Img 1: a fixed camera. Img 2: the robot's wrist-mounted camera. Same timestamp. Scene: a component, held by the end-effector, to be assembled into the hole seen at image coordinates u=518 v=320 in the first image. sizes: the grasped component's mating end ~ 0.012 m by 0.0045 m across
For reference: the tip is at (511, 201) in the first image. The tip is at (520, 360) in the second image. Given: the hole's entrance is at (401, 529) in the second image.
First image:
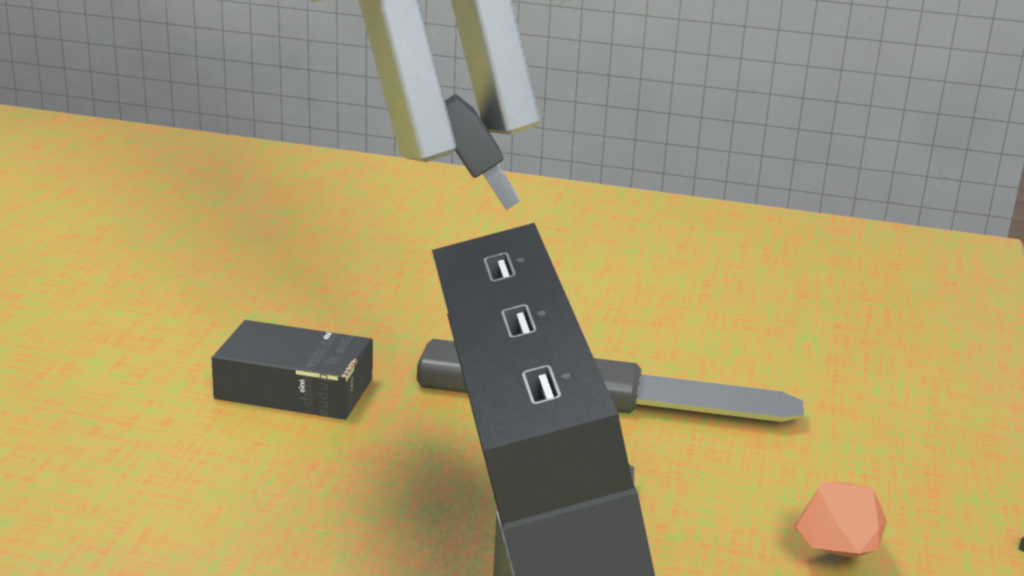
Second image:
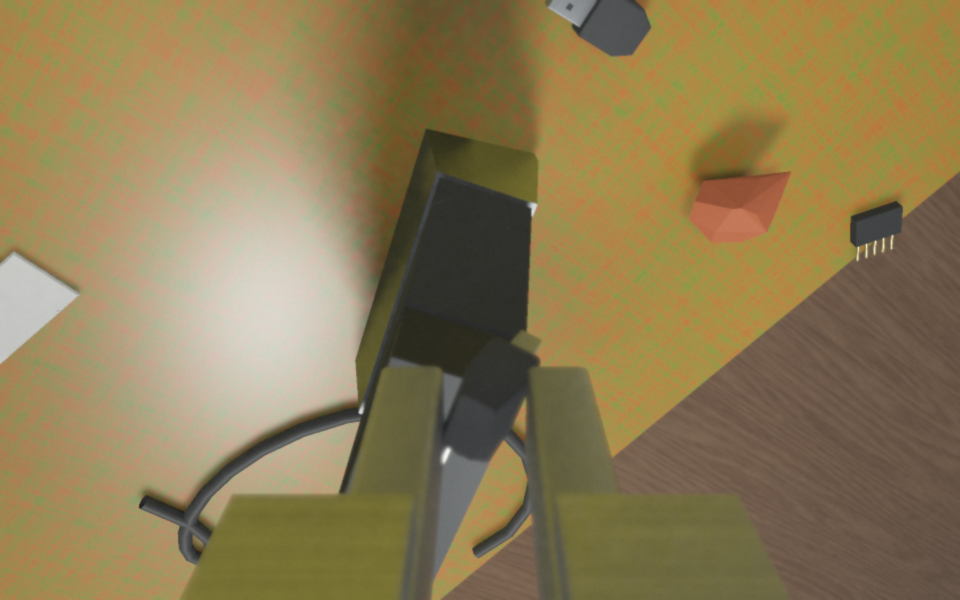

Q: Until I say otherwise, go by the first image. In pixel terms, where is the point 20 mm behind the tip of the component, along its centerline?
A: (470, 138)
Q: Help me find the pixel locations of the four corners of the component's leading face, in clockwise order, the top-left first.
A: (502, 200), (516, 191), (520, 201), (506, 210)
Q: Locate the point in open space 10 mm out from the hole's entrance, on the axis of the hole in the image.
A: (509, 282)
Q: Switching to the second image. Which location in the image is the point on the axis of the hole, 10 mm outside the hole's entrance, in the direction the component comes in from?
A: (394, 564)
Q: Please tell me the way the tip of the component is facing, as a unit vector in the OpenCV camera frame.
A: [0.31, -0.27, 0.91]
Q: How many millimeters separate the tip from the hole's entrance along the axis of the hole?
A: 3 mm
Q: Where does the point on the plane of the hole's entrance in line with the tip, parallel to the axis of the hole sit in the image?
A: (521, 351)
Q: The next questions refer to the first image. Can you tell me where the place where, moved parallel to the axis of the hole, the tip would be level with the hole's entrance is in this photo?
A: (513, 210)
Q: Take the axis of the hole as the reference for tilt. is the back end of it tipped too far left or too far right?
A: left
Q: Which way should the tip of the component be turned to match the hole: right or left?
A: Left
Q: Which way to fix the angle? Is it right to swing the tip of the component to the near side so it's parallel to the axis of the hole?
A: no
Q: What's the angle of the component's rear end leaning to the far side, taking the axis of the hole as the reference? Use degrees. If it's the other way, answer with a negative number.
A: 10
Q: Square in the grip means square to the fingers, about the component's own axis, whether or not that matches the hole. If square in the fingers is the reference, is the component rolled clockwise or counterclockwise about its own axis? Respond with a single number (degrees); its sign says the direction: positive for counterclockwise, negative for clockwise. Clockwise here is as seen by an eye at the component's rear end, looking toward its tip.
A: -21
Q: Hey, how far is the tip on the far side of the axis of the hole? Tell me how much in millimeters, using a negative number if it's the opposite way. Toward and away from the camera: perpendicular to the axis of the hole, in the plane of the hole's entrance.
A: 60
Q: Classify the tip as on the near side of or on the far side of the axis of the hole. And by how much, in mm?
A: 60 mm to the far side
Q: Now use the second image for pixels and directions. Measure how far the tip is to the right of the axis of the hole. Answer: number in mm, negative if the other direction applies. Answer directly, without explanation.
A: 20
